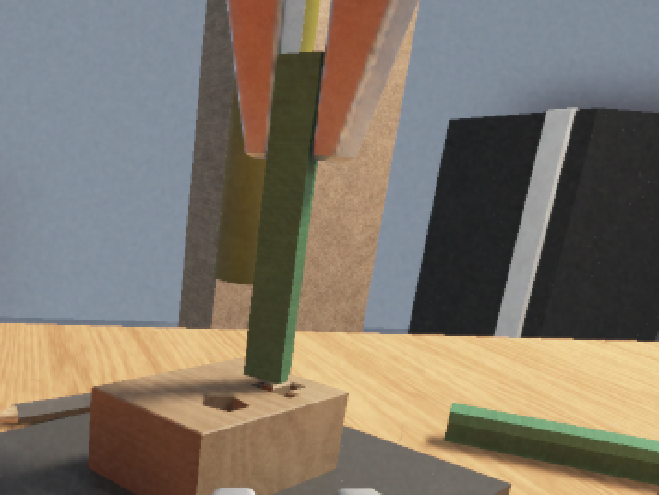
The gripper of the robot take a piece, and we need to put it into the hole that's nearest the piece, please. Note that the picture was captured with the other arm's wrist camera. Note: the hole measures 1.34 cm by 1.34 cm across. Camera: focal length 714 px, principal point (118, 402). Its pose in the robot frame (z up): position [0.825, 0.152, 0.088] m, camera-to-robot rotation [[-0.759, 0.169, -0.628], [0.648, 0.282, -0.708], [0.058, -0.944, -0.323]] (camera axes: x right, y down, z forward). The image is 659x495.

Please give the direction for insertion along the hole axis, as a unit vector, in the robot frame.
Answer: [0.00, 0.00, -1.00]
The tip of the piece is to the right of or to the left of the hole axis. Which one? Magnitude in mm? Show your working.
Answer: Tip at (272, 375), hole at (284, 387)
Gap along the axis ≈ 2.5 mm
Pushed straight in, it lands at (271, 383)
Its miss has a component of 12.8 px left
Scale that way ≈ 3.28 px/mm
Offset = 12.8 / 3.28 = 3.9 mm
Final answer: 3.9 mm left
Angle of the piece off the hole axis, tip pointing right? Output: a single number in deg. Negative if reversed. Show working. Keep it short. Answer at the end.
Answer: Tip at (272, 375)
50 mm back along its center line: (292, 211)
If it were straight, that would be at (294, 211)
The difference has a component of 2.0 px left
At about 3.51 px/mm, that's 2.0 / 3.51 = 0.6 mm
Its rear end leans asin(0.6 / 50) = 1° that way, so its tip points right
Final answer: 1
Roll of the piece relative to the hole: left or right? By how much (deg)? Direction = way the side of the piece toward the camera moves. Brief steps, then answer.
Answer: Across its tip, its midline runs from (254, 371) to (291, 380)
Matched to the hole, that would run from (256, 370) to (290, 381)
So it's rolled about 6° right
Final answer: 6° right
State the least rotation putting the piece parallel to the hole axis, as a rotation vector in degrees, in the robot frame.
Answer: [-1, 0, 0]
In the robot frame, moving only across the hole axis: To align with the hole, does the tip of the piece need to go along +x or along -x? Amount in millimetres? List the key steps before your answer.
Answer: Move right ≈ 3.9 mm, along [-0.58, 0.82, 0.00]
Move to the far side ≈ -2.9 mm, along [-0.82, -0.58, 0.00]
x: 3.9 × -0.58 + -2.9 × -0.82 = 0.1 mm
Final answer: 0.1 mm +x
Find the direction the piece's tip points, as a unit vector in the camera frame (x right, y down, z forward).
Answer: [-0.05, 0.95, 0.31]
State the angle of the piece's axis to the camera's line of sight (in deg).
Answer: 75
